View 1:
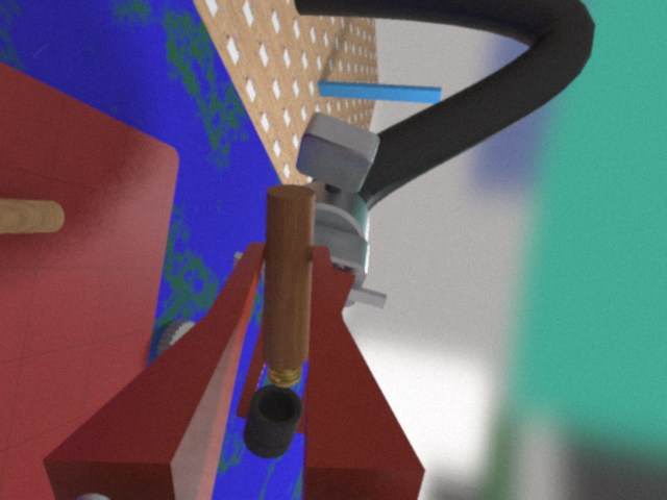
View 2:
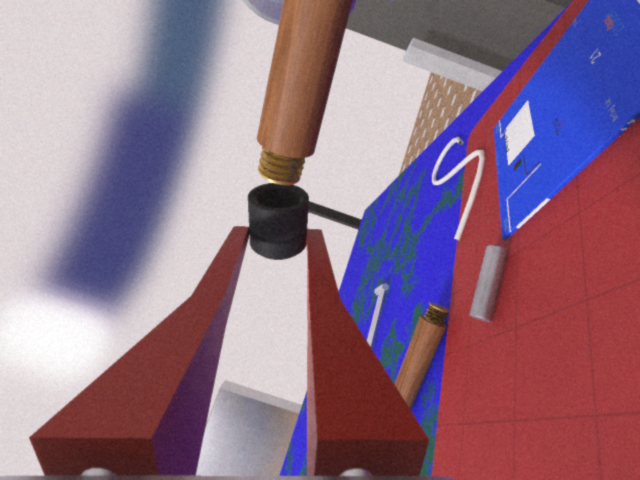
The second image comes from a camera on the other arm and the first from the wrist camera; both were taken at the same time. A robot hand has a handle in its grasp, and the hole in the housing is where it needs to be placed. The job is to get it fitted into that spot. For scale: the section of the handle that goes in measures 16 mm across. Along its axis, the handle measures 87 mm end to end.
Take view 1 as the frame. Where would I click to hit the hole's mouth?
(277, 404)
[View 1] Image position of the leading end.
(284, 375)
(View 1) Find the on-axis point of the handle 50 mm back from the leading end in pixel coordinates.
(288, 279)
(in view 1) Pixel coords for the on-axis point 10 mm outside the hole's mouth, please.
(282, 389)
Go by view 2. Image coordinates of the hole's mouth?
(278, 195)
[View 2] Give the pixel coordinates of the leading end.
(279, 174)
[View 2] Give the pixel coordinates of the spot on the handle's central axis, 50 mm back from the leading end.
(313, 21)
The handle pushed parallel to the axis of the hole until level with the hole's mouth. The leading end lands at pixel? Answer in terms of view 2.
(279, 203)
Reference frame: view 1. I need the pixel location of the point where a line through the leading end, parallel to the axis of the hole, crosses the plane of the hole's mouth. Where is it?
(279, 392)
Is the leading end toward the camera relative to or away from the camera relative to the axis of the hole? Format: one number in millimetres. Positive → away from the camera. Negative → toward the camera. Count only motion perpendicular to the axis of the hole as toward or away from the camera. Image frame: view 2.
-6.5
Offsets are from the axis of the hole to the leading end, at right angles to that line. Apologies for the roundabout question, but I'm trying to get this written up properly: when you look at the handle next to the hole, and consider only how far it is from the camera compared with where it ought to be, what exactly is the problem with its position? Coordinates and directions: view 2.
It's too close to the camera
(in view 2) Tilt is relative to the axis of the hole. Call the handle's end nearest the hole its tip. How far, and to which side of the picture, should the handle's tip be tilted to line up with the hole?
11° to the right
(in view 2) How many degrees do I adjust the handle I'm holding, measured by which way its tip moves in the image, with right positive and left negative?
11°
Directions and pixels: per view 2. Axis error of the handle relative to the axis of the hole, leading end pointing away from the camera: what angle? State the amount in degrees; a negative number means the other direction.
3
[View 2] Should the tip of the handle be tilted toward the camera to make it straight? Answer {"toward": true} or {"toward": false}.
{"toward": true}
